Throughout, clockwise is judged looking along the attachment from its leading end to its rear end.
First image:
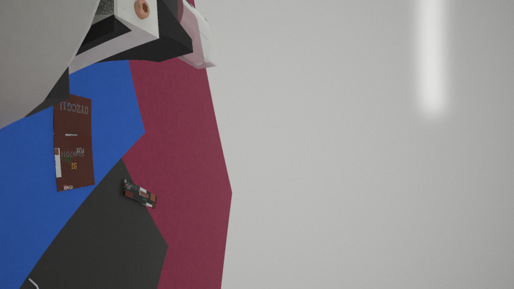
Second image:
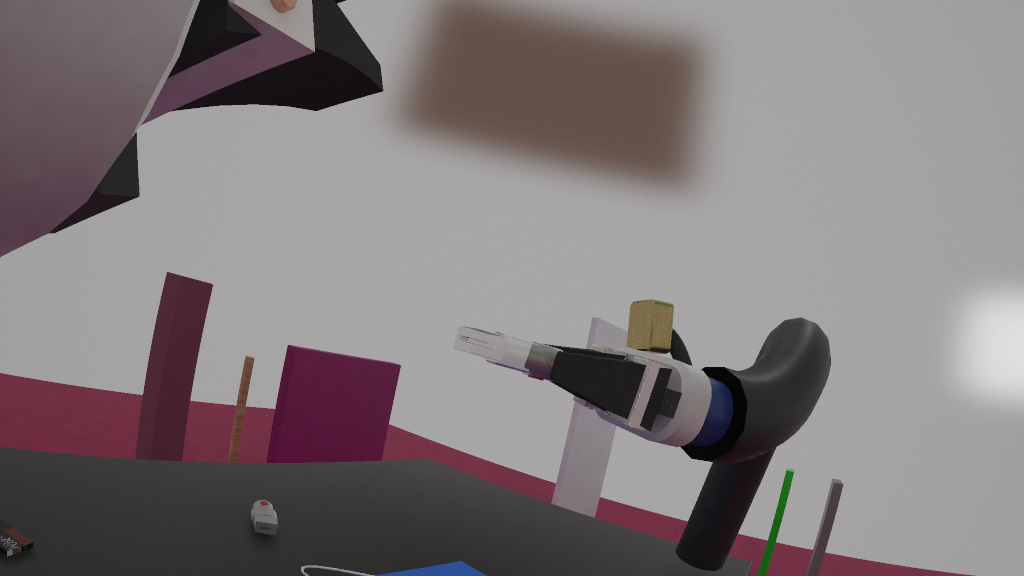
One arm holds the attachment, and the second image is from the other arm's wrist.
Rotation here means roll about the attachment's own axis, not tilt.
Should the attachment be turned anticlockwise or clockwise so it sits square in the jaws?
Clockwise

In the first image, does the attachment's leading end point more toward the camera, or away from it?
Away
